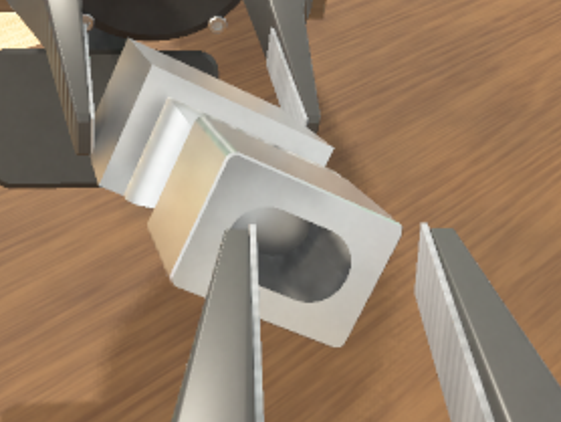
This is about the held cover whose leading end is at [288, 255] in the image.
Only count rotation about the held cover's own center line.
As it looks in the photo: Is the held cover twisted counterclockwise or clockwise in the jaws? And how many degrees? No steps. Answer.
23.7° clockwise

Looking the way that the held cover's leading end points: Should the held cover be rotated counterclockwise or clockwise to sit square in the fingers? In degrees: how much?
23.7° clockwise

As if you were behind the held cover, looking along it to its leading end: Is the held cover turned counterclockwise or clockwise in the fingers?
counterclockwise

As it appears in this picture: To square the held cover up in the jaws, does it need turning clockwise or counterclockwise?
counterclockwise
